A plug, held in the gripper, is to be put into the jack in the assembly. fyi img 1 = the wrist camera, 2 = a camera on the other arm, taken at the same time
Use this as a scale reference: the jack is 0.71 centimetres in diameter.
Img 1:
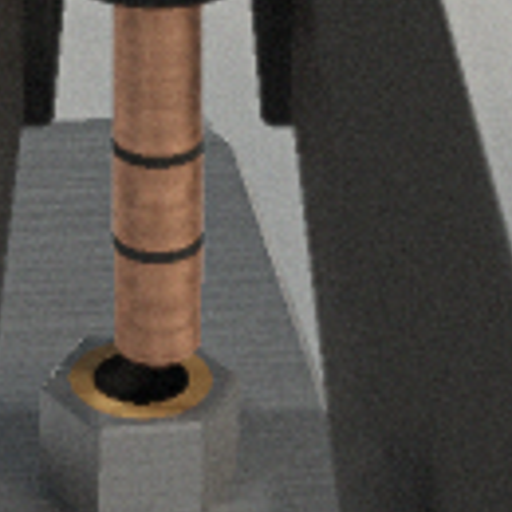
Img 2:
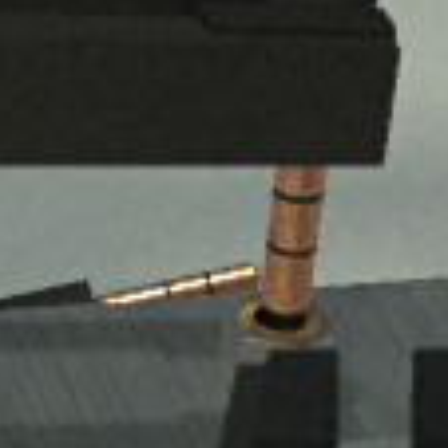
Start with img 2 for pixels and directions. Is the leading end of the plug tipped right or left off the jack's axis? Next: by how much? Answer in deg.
right, 1 deg
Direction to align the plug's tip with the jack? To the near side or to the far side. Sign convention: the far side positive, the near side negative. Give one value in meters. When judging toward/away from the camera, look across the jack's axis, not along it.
0.0011
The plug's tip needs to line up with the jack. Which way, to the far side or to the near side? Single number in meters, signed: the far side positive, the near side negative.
0.0011
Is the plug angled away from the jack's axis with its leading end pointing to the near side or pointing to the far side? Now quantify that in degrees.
near side, 1 deg
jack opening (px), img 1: (140, 378)
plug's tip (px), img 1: (157, 350)
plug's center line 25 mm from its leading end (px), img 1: (157, 37)
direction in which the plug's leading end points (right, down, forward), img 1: [0.00, 0.94, 0.33]
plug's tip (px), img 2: (284, 307)
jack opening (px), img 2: (280, 318)
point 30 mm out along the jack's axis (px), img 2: (311, 108)
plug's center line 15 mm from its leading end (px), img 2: (296, 203)
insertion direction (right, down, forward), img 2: [-0.15, 0.83, 0.54]
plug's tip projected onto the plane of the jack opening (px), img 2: (281, 322)
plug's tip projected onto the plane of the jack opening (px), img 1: (156, 379)
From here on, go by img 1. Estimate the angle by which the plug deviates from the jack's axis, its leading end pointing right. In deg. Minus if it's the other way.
1
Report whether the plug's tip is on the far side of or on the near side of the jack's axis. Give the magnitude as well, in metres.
near side, 0.0001 m
